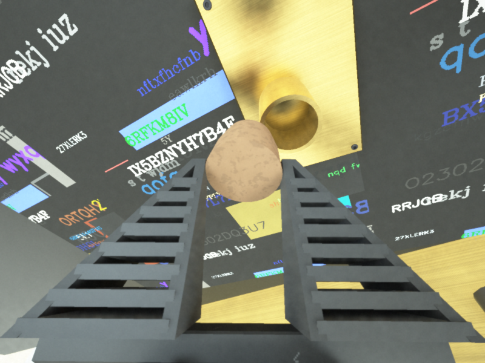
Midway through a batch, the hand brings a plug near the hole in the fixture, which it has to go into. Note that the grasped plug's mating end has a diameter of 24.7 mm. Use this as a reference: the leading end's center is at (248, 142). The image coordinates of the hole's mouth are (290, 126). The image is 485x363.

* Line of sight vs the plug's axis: 29°
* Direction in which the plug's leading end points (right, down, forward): [0.10, -0.63, 0.77]
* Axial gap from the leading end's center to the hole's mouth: 15.5 mm
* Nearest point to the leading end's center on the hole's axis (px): (295, 142)
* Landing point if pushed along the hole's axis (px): (249, 127)
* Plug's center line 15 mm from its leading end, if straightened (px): (247, 162)
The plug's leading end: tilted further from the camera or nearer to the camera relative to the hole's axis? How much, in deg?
1° further
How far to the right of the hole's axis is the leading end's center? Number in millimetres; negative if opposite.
-19.3
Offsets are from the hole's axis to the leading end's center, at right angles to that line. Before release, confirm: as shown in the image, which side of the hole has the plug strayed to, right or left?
Left
